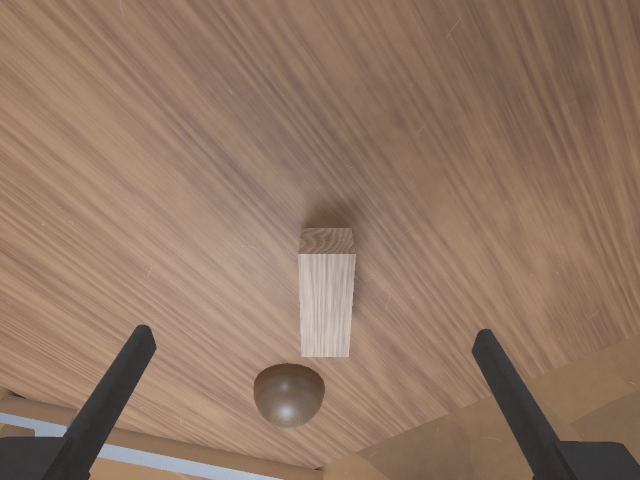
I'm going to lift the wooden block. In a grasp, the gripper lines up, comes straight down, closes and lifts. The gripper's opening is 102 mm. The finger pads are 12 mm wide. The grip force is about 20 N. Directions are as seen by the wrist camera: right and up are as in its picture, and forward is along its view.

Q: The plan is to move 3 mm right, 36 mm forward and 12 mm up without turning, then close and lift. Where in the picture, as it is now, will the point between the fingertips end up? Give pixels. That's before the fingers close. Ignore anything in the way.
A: (323, 284)

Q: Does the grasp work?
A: Yes

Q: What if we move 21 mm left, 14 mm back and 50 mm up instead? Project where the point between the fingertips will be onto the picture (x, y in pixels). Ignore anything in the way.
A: (236, 172)

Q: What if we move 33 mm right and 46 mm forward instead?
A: (388, 309)

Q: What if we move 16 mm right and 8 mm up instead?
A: (364, 314)

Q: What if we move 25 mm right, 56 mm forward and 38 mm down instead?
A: (367, 382)

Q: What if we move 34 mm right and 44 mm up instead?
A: (422, 201)
